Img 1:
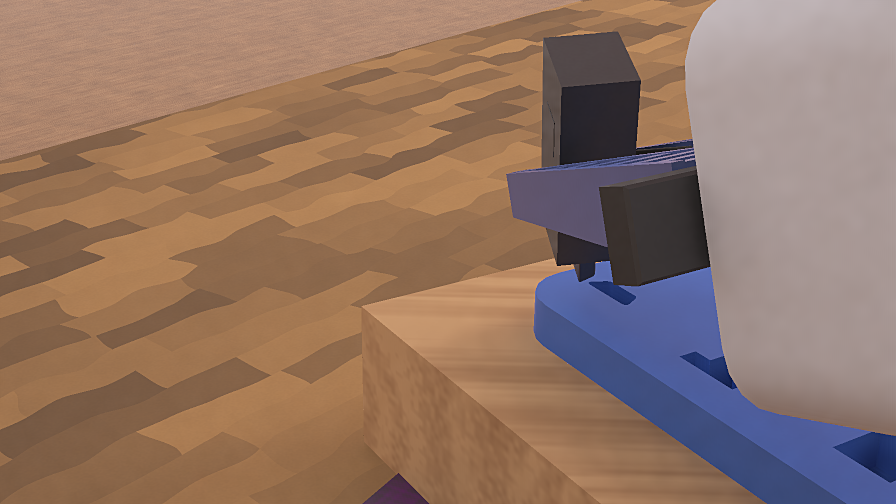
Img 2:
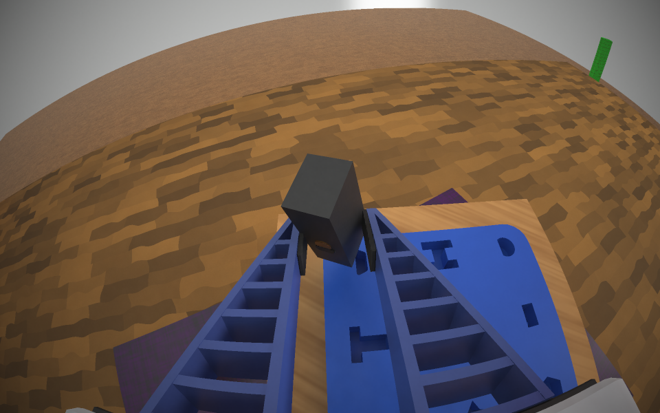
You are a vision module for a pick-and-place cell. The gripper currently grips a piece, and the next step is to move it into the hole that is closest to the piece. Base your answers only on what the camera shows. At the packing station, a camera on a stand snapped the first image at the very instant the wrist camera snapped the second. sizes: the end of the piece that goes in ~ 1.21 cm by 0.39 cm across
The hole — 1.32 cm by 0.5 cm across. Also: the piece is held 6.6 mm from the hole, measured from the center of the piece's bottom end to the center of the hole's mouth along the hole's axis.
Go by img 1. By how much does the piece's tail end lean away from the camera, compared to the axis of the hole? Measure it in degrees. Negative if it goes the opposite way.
-15
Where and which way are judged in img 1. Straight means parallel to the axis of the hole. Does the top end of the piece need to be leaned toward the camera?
No
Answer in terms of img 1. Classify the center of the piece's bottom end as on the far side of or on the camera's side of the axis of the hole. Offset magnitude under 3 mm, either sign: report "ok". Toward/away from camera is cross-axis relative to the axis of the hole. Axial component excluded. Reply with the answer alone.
ok
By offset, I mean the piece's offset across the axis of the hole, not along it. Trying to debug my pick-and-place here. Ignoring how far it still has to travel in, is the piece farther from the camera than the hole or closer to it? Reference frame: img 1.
Closer
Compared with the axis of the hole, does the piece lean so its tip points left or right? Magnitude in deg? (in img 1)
Right, 1°
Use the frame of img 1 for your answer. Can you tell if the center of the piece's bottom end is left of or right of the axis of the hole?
Left
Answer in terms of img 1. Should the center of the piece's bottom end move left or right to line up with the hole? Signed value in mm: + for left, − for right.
-7.3
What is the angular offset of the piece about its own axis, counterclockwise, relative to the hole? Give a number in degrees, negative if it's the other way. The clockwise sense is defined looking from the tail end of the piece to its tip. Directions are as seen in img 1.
-25
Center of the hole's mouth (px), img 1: (614, 291)
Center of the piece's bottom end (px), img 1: (582, 264)
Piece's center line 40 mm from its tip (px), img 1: (588, 103)
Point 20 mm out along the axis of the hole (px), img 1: (620, 205)
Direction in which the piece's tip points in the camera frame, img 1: [0.03, 0.79, 0.62]
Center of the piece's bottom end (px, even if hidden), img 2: (345, 248)
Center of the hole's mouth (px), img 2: (361, 261)
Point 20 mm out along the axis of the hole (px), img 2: (363, 235)
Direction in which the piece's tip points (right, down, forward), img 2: [0.21, 0.49, 0.85]
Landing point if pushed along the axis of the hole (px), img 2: (345, 256)
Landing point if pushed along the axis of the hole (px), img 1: (580, 292)
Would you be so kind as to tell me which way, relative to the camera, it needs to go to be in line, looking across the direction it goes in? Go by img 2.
Toward the camera
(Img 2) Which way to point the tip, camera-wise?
Toward the camera.
